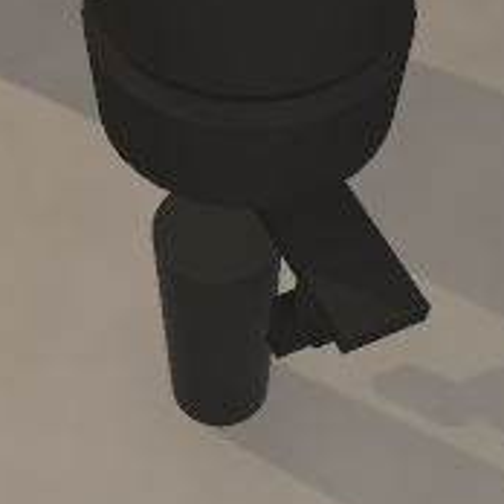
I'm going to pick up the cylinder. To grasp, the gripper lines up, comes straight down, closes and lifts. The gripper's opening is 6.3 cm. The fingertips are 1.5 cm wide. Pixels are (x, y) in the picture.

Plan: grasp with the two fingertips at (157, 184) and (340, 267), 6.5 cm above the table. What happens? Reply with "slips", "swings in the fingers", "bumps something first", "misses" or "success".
slips
